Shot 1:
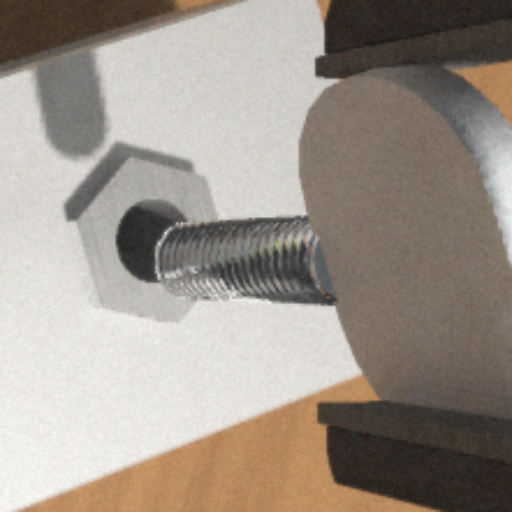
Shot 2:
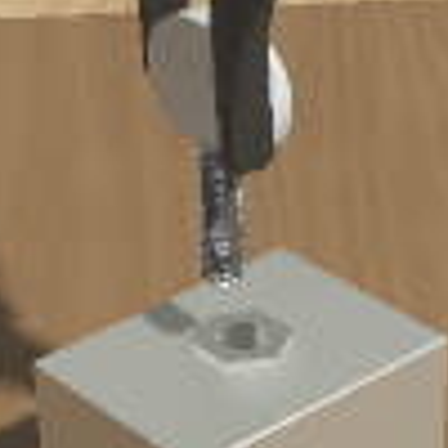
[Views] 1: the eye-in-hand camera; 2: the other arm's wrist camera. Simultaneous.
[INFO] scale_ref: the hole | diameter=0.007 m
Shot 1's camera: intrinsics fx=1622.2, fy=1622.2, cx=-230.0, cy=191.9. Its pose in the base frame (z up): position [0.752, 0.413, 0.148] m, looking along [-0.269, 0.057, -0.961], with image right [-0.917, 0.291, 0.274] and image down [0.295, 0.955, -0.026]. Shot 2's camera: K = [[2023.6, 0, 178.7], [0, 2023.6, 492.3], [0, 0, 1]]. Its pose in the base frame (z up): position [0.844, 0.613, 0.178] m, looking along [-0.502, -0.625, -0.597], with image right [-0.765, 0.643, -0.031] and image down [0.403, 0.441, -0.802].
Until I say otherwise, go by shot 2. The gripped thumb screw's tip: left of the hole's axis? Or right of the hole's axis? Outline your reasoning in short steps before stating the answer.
Tip at [221, 275], hole at [242, 335]
Gap along the axis ≈ 11.4 mm
Pushed straight in, it lands at [223, 347]
Its miss has a component of 19.7 px left
Scale that way ≈ 7.26 px/mm
Offset = 19.7 / 7.26 = 2.7 mm
So: left
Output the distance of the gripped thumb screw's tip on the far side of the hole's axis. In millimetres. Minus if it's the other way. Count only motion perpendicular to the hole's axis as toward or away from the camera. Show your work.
Shot 2: tip at [221, 275], hole at [242, 335]
Shot 1: tip at [187, 260], hole at [154, 240]
Let g be the gap along the axis, d the offset away from shot 2's camera, and s the offset to the right in shot 2
s ≈ -2.7 mm
In shot 2 it looks 8.2 mm out along the axis: 0.85 g + 0.53 d = 8.2
In shot 1 it looks 1.5 mm across the axis (down is positive): -0.92 d + 0.39 s = 1.5
Solving: g = 11.4 mm, d = -2.8 mm
So: -2.8
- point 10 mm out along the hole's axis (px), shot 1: [219, 241]
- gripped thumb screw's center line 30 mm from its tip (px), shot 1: [462, 259]
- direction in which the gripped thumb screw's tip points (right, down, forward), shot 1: [-0.28, 0.04, 0.96]
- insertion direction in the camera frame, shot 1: [-0.27, 0.03, 0.96]
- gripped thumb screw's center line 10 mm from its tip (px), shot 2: [220, 208]
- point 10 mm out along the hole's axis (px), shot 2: [242, 273]
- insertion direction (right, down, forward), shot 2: [0.03, 0.80, 0.60]
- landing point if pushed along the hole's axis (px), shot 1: [115, 258]
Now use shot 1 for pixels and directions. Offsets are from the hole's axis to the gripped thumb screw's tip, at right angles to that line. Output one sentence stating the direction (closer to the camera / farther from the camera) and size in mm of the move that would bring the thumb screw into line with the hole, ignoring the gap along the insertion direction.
Move it 3.5 mm farther from the camera.
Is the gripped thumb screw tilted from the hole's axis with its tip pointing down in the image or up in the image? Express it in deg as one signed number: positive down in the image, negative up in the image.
1
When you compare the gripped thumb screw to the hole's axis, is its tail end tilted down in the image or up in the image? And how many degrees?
up, 1 degree
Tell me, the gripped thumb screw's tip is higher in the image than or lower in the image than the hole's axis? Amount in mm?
lower, 1.5 mm
